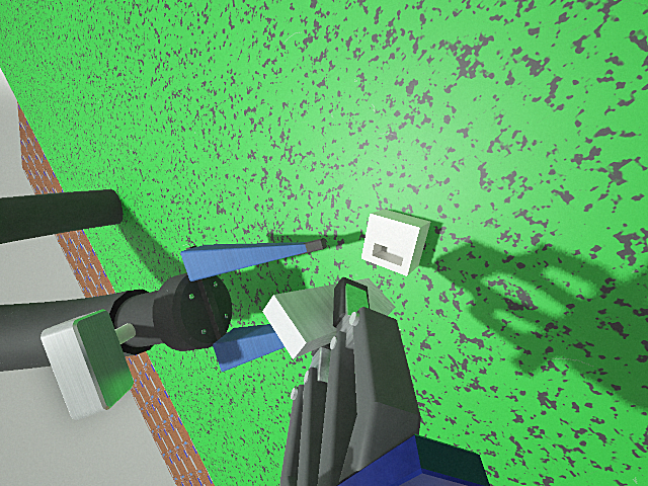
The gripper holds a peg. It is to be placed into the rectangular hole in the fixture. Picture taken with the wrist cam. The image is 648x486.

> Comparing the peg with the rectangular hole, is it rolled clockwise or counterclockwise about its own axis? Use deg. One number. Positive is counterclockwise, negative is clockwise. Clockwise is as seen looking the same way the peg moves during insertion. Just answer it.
-22
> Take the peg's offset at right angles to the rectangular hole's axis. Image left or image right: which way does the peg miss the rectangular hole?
Image right
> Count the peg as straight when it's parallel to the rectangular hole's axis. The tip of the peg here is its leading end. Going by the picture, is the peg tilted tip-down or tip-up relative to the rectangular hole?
tip-down
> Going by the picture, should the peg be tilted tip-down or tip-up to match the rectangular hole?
tip-up
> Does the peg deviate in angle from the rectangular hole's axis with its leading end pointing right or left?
right
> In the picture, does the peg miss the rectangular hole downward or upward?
It misses downward in the picture.
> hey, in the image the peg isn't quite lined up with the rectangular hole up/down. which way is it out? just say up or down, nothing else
down
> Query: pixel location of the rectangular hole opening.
[387, 254]
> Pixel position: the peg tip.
[376, 297]
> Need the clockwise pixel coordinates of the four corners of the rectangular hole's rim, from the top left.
[374, 242], [404, 253], [401, 266], [371, 255]
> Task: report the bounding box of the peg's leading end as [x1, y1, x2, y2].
[359, 277, 395, 318]
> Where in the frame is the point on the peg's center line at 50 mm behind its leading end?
[325, 313]
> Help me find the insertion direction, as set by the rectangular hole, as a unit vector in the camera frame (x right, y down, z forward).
[0.58, -0.22, 0.78]
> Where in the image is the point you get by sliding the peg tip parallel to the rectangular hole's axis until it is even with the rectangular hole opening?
[403, 275]
